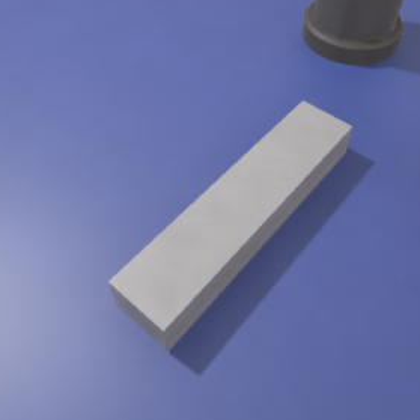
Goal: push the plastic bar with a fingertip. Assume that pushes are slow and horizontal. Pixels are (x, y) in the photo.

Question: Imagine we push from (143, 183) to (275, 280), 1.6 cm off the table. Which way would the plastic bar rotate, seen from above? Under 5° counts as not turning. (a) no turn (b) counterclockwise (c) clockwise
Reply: b
